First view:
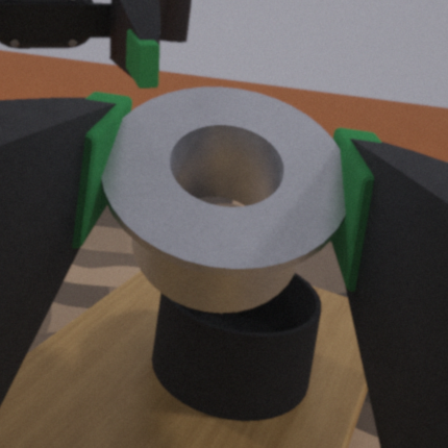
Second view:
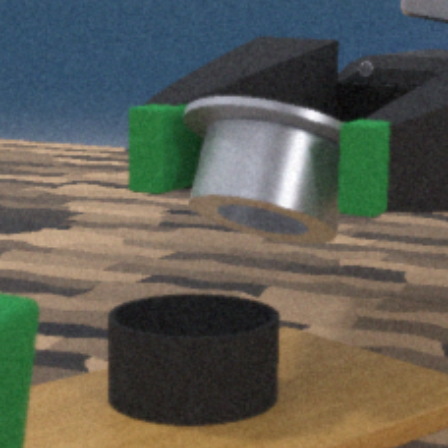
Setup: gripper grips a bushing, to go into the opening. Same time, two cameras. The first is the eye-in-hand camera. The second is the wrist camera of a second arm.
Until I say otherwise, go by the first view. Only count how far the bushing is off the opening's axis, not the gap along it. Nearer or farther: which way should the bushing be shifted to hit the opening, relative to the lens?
Farther
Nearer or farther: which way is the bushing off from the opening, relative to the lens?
Nearer
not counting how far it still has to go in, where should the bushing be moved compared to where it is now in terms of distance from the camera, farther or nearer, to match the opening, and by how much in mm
farther, 18.4 mm
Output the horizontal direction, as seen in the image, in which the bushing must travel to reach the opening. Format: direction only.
right
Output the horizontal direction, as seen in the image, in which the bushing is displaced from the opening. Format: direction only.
left
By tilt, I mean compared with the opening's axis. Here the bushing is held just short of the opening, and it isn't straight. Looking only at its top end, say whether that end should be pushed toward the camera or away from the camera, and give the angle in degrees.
Away from the camera, 27°
